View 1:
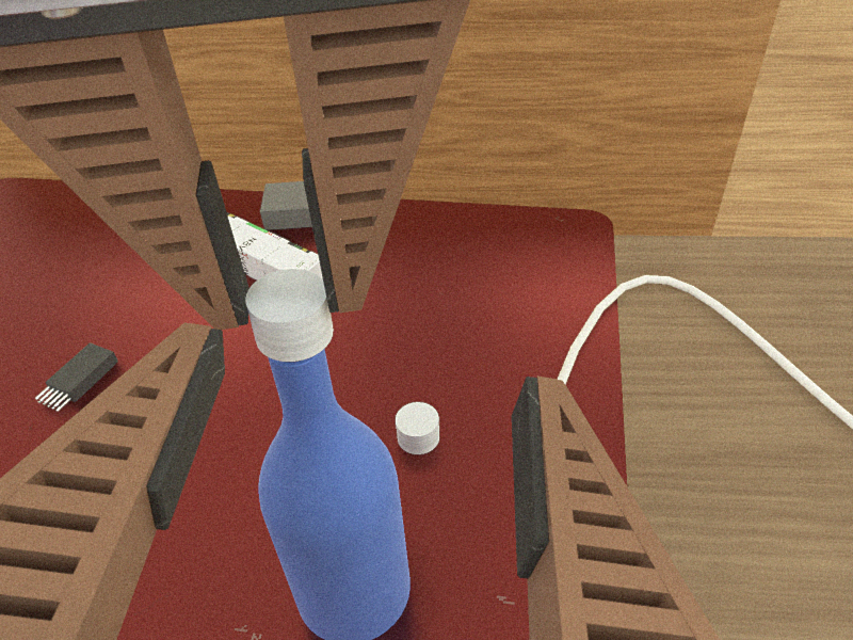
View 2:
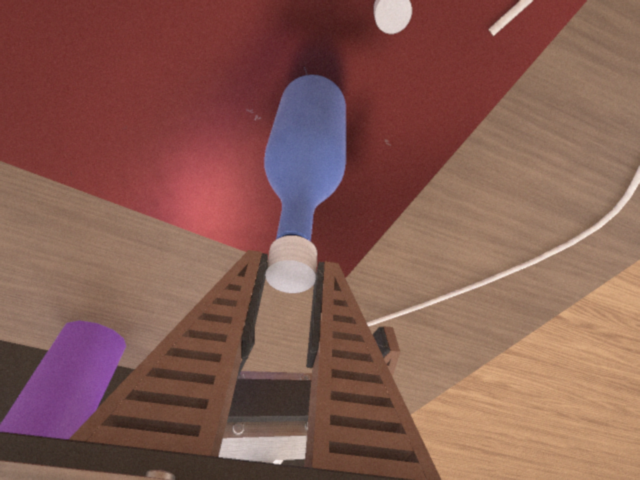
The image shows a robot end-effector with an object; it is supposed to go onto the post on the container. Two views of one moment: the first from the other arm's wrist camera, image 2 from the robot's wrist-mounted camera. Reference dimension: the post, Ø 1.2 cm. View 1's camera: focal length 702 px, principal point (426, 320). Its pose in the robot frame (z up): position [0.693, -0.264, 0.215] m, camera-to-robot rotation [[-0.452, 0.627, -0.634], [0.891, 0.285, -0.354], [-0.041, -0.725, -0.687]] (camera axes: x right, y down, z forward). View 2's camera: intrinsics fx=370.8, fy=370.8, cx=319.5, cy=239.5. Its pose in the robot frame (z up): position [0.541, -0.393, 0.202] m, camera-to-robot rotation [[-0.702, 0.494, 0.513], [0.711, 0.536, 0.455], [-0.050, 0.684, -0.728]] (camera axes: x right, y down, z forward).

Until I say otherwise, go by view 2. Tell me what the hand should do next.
Shift the object 1 mm left. Then slide it straight on.
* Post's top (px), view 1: (294, 345)
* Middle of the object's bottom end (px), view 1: (294, 334)
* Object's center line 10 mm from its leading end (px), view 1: (287, 298)
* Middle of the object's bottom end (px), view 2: (293, 252)
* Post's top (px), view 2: (292, 244)
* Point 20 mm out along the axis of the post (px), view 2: (286, 289)
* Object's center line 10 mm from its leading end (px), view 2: (291, 274)
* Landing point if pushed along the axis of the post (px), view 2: (294, 245)
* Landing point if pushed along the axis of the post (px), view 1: (297, 346)
